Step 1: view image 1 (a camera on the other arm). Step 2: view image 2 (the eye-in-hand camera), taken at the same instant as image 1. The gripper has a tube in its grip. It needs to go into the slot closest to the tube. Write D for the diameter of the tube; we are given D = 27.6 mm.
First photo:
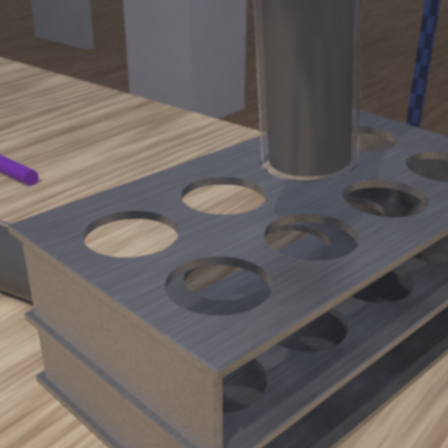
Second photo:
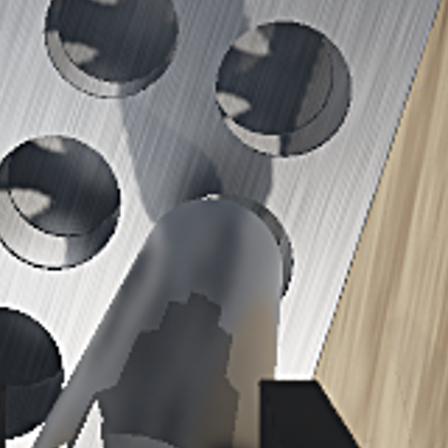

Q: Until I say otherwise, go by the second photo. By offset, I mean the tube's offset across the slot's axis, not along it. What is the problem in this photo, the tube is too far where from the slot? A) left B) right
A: A

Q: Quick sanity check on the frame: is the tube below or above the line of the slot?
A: Above

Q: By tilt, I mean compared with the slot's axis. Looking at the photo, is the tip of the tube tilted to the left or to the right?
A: To the right.

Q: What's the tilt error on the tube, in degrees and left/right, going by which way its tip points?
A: 5° right
